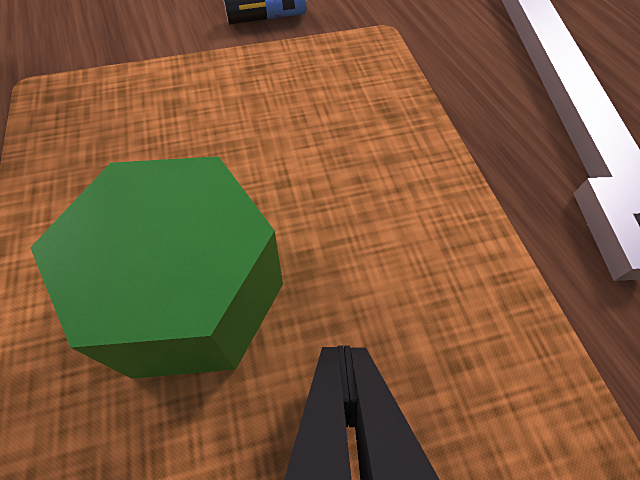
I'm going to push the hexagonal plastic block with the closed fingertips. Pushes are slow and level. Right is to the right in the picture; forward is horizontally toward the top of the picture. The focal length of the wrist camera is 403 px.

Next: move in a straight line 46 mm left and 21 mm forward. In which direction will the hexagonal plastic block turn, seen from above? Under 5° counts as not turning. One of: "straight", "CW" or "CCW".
straight

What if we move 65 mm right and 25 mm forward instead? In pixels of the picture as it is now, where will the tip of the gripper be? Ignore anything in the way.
(510, 291)

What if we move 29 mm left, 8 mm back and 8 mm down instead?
(262, 385)

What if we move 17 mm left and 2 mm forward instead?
(295, 351)
